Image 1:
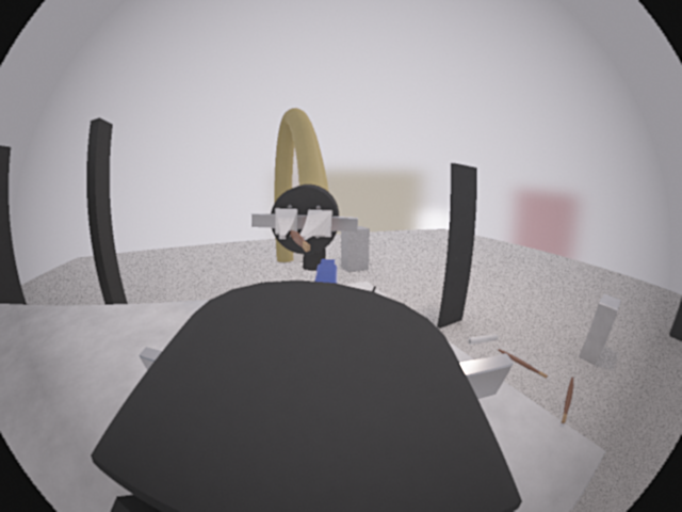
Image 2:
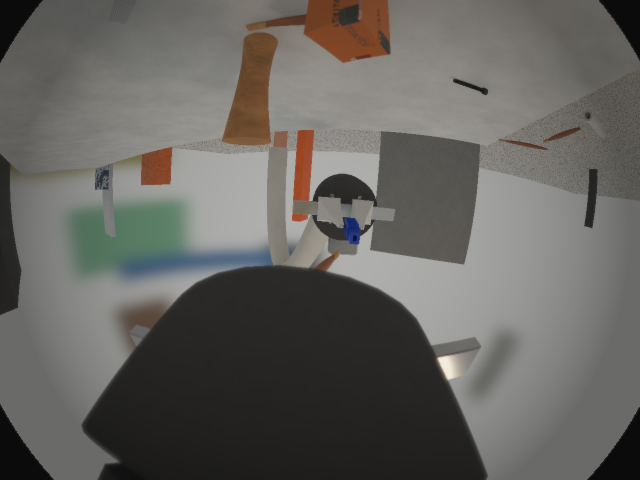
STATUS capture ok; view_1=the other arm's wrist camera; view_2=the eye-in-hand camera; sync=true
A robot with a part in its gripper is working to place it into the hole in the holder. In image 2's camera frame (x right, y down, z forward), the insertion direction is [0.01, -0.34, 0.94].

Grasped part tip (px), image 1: [308, 248]
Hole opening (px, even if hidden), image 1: [328, 267]
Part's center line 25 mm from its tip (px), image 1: [301, 241]
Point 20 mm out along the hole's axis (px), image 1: [330, 255]
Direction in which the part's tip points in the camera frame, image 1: [0.35, 0.21, -0.91]
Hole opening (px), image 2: [355, 238]
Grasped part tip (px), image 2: [338, 253]
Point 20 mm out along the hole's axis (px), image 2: [358, 247]
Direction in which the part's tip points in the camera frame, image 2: [0.35, -0.19, 0.92]
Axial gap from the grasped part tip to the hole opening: 18.7 mm
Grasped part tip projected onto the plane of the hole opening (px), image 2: [336, 243]
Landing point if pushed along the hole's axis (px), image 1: [304, 258]
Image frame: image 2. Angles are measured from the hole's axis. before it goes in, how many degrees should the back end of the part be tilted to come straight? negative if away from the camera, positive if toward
-13°
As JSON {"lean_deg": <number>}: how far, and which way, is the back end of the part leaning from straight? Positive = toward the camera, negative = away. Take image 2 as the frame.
{"lean_deg": 13}
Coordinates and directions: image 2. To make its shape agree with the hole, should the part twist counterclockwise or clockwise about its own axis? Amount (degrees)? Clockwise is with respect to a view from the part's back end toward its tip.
Hard to tell from this view: somewhere between 8° clockwise and 25° counterclockwise. A closer look or another angle would help.
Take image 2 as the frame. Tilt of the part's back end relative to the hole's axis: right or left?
Left
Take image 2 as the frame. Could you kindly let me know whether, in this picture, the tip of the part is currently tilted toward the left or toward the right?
The tip is tilted toward the right.
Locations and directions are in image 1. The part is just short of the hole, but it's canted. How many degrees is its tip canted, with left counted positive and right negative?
-18°
